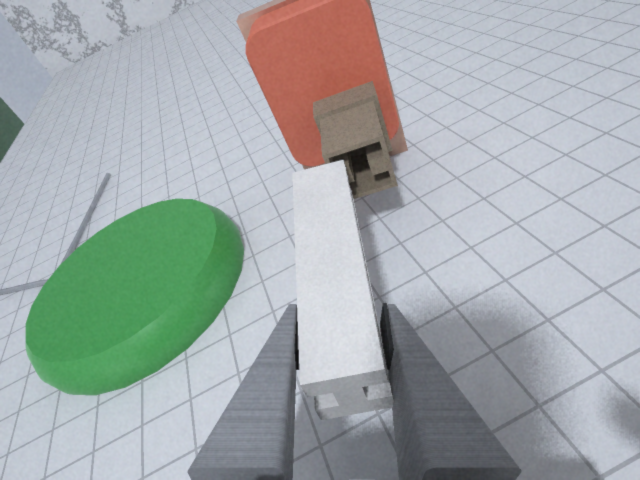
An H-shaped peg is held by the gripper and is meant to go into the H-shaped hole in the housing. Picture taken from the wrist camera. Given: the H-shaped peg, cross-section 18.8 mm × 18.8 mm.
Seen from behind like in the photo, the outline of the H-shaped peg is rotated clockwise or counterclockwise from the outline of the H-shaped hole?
clockwise
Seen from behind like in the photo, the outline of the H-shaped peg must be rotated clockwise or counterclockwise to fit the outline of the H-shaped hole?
counterclockwise
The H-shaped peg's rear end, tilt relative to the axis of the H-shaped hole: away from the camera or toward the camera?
away
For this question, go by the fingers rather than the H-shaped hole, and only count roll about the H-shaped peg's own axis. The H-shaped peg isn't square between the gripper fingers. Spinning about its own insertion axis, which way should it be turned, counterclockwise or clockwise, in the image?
clockwise
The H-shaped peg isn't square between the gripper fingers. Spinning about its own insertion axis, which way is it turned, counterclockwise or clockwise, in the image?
counterclockwise
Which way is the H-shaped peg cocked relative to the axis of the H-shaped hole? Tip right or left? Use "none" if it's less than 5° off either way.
none
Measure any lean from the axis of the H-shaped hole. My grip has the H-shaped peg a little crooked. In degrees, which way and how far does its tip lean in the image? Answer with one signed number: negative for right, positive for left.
2°
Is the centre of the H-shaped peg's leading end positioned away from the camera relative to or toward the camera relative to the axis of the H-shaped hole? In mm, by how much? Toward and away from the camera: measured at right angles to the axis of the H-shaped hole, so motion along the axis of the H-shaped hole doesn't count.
3 mm away
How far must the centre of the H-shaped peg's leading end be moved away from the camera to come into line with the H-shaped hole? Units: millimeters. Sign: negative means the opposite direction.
-3
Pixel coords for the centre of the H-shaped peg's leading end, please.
[324, 186]
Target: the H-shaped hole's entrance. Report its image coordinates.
[361, 171]
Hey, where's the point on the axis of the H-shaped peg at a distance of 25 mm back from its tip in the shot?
[329, 231]
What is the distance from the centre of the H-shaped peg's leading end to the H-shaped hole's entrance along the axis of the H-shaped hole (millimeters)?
2
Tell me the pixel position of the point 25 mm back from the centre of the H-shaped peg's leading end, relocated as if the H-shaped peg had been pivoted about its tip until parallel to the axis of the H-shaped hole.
[326, 230]
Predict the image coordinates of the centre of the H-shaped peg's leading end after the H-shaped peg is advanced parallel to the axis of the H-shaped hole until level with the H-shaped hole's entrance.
[323, 183]
